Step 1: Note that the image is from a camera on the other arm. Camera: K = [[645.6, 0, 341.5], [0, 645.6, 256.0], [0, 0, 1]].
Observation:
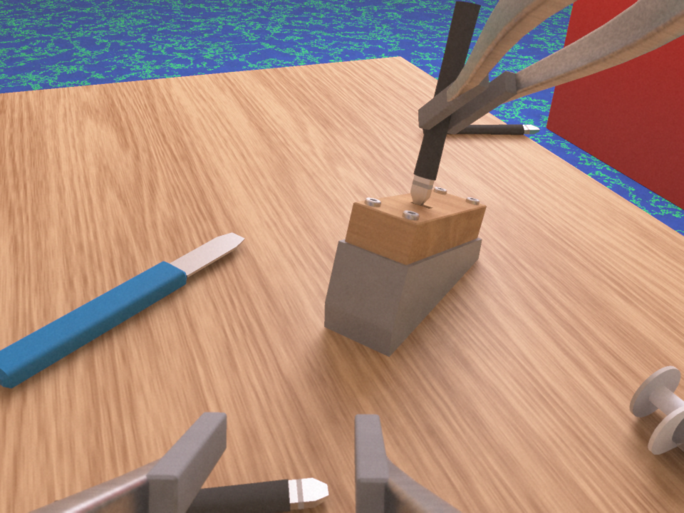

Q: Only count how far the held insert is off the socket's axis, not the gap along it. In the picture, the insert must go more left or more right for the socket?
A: More right
